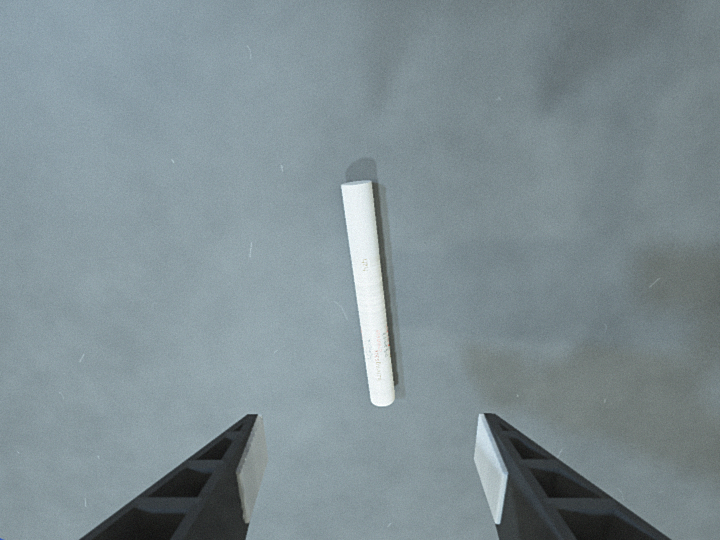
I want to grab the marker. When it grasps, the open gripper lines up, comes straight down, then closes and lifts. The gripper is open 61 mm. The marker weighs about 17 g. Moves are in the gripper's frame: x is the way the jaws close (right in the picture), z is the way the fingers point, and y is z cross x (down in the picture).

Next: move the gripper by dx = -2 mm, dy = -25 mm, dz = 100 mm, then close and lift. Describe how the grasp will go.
The fingers miss it, and close on air.

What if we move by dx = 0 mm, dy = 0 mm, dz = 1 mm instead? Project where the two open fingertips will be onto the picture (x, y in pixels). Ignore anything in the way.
(266, 434) and (475, 434)

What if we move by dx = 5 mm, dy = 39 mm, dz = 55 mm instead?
(314, 412) and (445, 411)

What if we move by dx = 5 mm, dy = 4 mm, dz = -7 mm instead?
(280, 468) and (502, 468)

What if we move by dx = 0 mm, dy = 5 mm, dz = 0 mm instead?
(267, 450) and (474, 449)

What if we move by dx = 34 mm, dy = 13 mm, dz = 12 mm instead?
(382, 440) and (567, 439)

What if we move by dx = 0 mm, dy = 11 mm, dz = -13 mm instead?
(258, 505) and (485, 505)

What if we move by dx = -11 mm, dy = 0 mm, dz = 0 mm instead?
(228, 437) and (437, 436)
